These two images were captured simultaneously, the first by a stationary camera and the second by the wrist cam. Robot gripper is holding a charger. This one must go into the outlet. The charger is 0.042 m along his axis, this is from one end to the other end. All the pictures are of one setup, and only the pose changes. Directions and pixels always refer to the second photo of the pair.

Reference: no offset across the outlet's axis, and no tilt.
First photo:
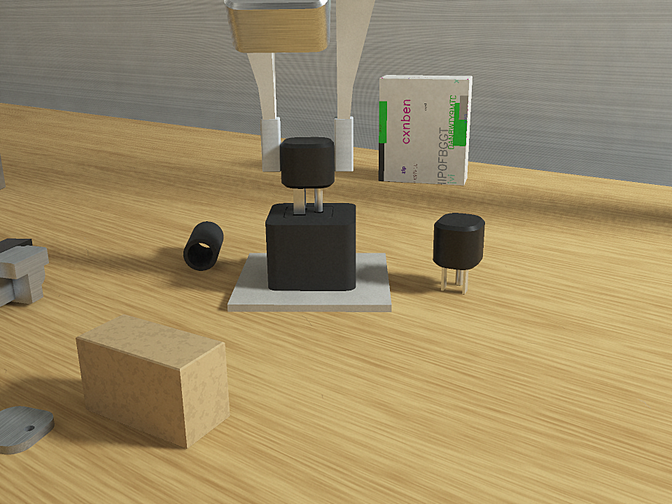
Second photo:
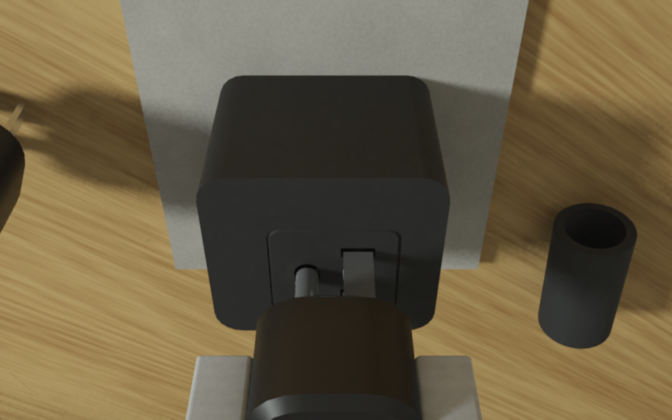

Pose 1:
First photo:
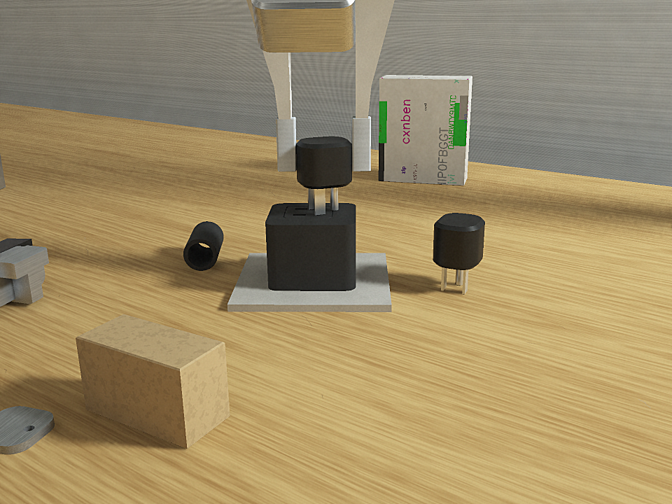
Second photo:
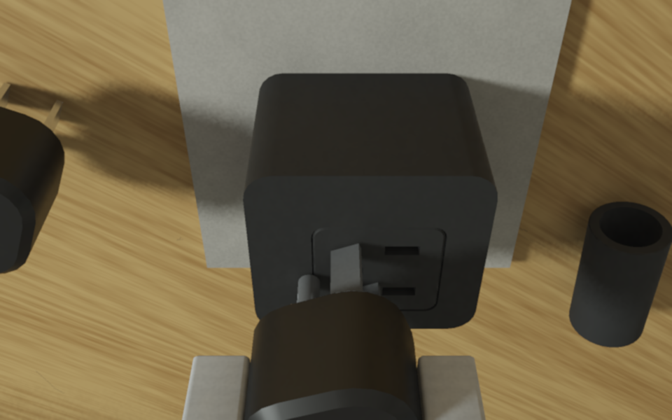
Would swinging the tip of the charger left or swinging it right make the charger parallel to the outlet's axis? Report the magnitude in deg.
0°
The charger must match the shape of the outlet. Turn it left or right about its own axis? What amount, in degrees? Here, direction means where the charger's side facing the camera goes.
21° right
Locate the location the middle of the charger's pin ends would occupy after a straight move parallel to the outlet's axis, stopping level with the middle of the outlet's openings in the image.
[333, 273]
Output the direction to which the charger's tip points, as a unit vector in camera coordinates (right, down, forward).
[0.00, -0.65, 0.76]

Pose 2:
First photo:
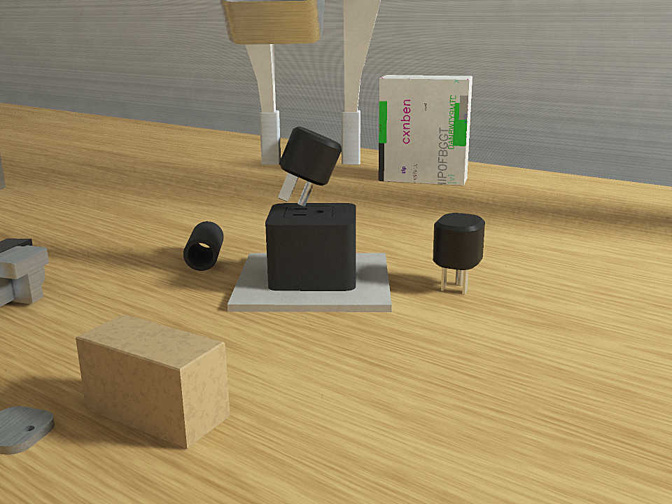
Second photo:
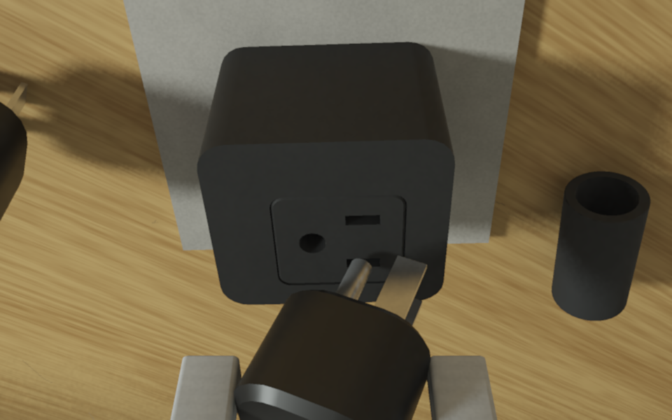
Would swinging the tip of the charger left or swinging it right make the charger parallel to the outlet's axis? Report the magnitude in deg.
24° left
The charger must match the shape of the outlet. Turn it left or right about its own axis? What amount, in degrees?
2° left
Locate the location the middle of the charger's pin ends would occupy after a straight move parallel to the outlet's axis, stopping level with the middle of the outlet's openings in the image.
[386, 256]
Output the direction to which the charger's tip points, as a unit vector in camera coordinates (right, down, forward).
[0.39, -0.68, 0.62]

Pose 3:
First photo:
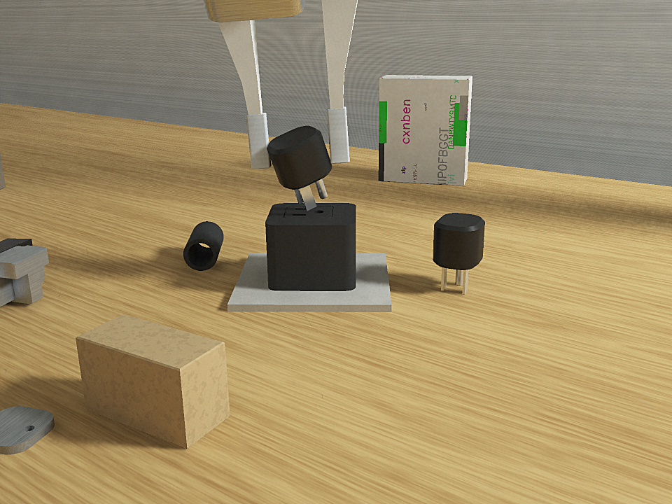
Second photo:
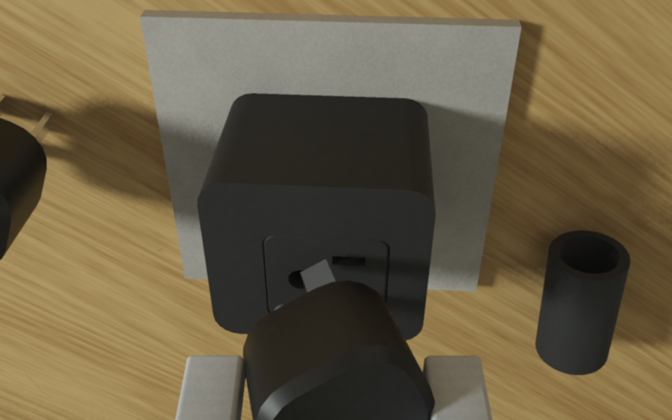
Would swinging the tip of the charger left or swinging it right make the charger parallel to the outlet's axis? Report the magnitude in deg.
14° right
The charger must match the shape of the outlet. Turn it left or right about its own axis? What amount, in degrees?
25° right
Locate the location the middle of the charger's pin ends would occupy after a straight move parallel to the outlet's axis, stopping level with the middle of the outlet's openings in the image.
[309, 280]
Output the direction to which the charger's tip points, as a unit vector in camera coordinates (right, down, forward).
[-0.21, -0.41, 0.89]
